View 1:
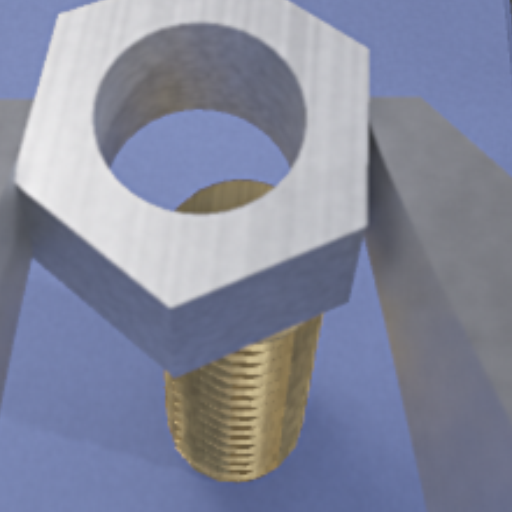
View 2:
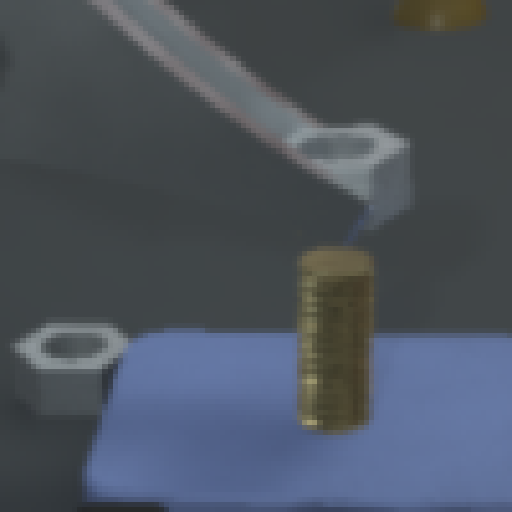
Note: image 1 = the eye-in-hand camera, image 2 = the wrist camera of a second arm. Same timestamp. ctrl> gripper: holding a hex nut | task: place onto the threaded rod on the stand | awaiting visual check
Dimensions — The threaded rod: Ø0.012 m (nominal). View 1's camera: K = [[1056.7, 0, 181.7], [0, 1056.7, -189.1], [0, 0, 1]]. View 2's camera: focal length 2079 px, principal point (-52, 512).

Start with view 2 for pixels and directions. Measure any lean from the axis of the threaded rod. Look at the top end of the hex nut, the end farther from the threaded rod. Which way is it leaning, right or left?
Left

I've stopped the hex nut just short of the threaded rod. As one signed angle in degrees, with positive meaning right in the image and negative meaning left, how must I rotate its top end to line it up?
2°

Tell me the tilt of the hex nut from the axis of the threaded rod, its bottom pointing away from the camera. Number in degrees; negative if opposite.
0

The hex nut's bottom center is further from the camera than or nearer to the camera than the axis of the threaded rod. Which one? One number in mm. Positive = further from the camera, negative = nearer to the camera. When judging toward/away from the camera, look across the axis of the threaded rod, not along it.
3.1

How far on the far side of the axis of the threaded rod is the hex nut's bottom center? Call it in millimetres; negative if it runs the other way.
3.1
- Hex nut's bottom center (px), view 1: (200, 195)
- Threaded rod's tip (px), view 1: (244, 254)
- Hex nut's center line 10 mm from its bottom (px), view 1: (199, 113)
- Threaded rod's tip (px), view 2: (336, 260)
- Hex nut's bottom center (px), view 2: (337, 210)
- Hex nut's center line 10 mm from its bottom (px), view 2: (336, 148)
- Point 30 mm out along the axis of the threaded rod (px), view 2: (339, 71)
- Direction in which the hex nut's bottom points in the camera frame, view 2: [0.11, 0.88, 0.46]
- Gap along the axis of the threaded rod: 7.1 mm
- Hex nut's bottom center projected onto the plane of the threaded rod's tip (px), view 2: (337, 252)
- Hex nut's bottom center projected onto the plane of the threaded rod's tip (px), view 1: (199, 248)

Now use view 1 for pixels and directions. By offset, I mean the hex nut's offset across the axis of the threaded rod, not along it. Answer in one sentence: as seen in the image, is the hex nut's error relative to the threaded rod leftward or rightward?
Its error is leftward.

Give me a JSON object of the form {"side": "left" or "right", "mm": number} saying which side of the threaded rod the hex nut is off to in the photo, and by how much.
{"side": "left", "mm": 3.1}
